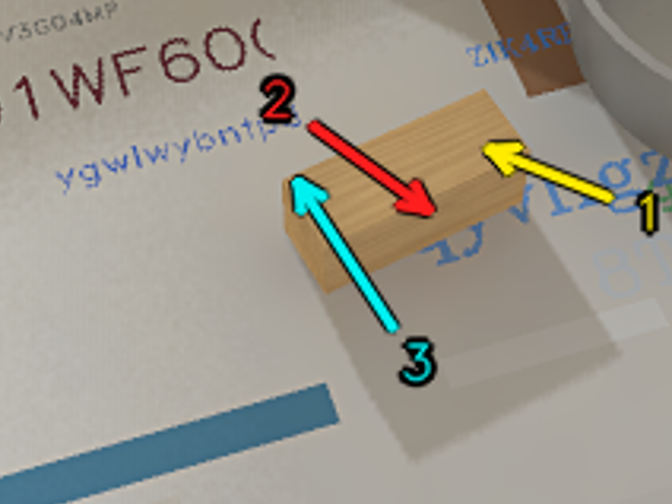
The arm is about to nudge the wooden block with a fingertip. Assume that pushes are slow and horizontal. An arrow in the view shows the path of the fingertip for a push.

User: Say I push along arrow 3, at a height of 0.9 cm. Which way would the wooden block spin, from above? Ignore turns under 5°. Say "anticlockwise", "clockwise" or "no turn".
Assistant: clockwise
